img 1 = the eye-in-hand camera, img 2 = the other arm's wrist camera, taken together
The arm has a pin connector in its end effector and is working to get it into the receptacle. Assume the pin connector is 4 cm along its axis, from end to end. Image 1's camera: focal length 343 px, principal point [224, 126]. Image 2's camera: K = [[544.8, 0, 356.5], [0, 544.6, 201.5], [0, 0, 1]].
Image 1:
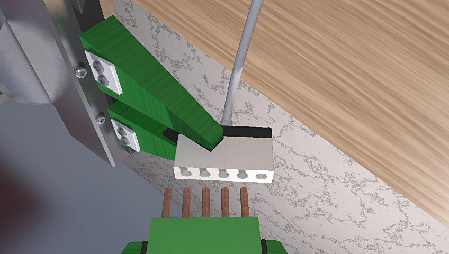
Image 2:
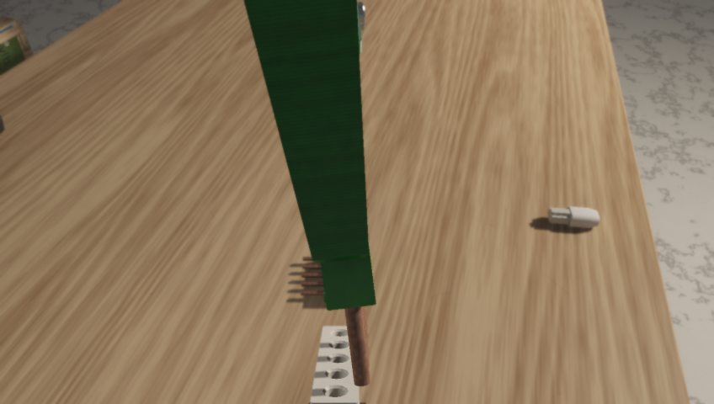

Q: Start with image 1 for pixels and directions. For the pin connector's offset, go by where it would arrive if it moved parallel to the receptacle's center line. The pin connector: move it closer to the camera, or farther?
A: Closer

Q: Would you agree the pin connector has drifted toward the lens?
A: No

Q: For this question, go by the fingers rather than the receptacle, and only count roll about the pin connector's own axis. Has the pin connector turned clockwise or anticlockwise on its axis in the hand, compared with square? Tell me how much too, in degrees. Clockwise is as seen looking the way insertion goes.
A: 0°

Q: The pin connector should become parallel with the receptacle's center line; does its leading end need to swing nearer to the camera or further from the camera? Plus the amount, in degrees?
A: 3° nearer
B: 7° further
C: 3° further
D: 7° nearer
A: D

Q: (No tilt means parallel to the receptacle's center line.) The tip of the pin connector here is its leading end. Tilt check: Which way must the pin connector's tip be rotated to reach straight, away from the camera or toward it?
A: The tip must be rotated 7° toward the camera.

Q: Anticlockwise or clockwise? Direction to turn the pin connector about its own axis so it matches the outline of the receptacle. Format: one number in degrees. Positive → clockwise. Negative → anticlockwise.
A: 0

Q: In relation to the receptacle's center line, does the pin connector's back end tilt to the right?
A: yes

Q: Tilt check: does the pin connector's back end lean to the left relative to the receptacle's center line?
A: no
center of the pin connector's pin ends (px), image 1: [206, 189]
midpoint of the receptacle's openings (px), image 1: [223, 174]
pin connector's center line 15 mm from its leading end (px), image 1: [205, 220]
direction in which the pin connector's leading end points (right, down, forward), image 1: [-0.02, -0.70, 0.72]
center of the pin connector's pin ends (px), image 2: [362, 353]
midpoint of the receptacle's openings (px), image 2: [338, 358]
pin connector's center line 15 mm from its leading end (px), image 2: [353, 286]
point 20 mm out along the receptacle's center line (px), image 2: [337, 275]
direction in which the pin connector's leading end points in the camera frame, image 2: [0.12, 0.99, 0.08]
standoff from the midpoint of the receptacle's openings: 4.3 mm
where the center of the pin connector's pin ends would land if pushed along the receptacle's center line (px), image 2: [361, 371]
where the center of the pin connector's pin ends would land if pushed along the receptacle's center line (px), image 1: [206, 180]

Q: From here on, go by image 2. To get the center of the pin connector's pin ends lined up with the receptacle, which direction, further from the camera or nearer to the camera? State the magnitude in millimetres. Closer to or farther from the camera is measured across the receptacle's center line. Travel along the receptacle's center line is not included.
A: 7.3 mm further

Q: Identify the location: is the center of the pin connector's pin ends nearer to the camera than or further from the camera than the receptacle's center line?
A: nearer
